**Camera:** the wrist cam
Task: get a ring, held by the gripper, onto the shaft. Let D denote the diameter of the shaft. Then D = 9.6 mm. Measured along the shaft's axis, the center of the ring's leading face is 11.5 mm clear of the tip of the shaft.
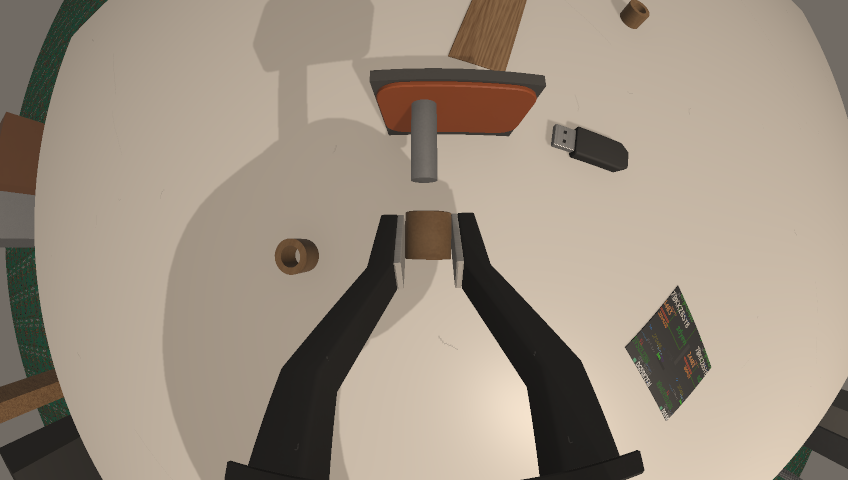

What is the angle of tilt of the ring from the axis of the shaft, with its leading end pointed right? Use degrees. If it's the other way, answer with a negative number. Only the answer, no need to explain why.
1.3

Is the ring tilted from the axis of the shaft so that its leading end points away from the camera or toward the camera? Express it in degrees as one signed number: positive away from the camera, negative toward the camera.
-0.1
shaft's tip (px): x=424, y=180
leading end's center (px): x=428, y=212
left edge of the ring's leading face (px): x=405, y=212
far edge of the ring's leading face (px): x=428, y=214
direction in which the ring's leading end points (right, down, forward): [0.02, -1.00, 0.00]
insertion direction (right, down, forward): [-0.01, -1.00, 0.00]
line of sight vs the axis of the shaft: 78.0°
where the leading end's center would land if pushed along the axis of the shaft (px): x=428, y=181
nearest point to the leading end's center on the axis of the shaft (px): x=424, y=211
